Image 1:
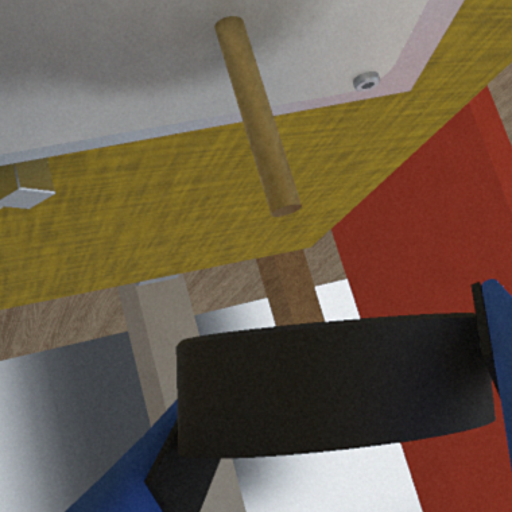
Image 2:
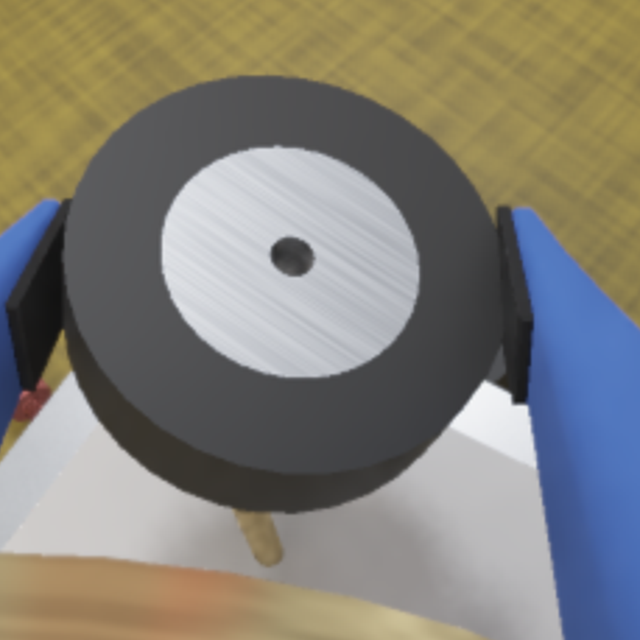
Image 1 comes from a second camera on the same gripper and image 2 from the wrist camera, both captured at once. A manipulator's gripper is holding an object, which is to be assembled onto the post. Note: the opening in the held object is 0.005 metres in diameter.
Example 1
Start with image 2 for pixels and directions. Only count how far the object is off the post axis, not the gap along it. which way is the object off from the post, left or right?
right
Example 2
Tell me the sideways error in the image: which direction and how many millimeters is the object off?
Right, 9.0 mm
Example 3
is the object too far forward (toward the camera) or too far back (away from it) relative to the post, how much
too far back, 15.9 mm
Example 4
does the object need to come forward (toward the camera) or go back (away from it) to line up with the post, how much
forward, 15.9 mm
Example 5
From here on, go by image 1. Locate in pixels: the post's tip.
(286, 210)
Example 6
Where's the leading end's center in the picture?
(334, 328)
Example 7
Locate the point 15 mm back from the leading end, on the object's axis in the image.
(340, 422)
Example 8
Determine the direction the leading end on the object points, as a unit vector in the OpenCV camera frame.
[-0.09, -0.97, 0.21]
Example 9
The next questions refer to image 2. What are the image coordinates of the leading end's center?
(267, 319)
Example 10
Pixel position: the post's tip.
(245, 496)
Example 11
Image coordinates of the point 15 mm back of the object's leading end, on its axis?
(289, 263)
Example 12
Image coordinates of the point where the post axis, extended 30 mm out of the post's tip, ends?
(213, 416)
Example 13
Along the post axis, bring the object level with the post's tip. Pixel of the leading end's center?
(279, 371)
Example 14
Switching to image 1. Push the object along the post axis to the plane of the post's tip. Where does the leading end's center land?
(305, 236)
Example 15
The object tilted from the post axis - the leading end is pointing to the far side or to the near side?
Near side
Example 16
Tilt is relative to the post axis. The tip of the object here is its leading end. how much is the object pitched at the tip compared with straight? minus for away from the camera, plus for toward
+5°
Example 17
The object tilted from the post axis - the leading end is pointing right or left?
Right
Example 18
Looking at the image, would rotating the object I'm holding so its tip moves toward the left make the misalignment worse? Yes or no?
No
